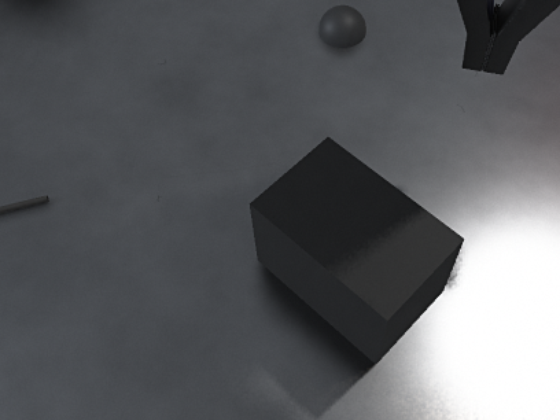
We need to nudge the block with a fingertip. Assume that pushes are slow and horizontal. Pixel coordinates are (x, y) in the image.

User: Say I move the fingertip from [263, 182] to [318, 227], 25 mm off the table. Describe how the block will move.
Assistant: It slides along with almost no turn.
